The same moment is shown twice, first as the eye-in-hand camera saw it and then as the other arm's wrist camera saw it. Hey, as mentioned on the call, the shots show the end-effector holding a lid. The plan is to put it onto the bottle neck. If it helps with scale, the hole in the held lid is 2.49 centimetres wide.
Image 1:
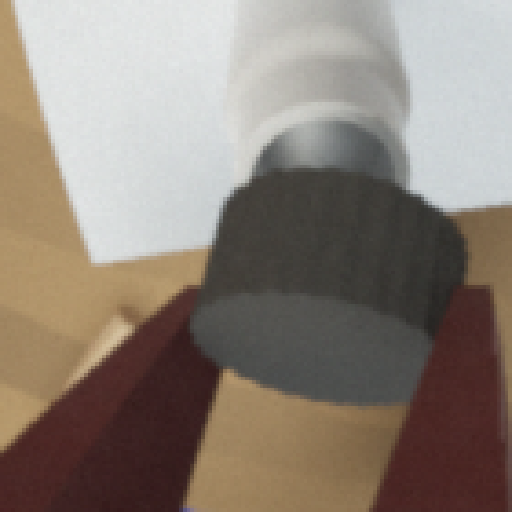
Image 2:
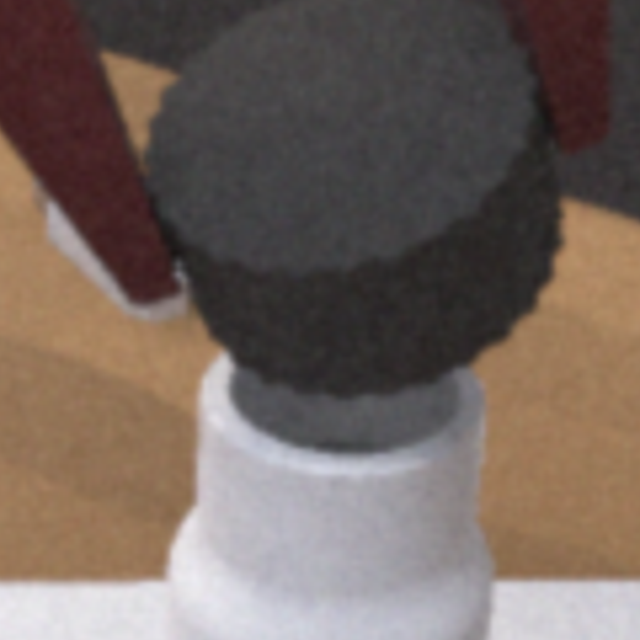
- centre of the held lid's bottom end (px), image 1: (343, 241)
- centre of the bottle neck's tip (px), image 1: (323, 181)
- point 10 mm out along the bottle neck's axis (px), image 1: (327, 230)
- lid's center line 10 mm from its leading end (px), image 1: (328, 317)
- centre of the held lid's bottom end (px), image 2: (377, 246)
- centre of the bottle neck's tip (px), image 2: (345, 389)
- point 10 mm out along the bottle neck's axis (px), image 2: (352, 283)
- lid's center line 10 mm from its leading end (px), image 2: (351, 162)
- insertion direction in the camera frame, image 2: [-0.09, 0.91, 0.39]
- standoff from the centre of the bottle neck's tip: 13 mm
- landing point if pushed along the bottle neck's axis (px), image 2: (367, 386)
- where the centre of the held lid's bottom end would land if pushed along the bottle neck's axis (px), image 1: (336, 176)

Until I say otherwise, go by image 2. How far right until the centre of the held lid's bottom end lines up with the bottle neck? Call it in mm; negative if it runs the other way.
-2

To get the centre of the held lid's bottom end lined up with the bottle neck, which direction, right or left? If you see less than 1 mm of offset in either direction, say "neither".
left

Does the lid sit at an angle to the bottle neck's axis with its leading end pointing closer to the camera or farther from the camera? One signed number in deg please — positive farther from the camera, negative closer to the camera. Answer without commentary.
+21

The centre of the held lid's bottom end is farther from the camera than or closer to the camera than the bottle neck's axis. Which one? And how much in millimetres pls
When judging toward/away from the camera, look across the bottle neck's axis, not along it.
1 mm farther
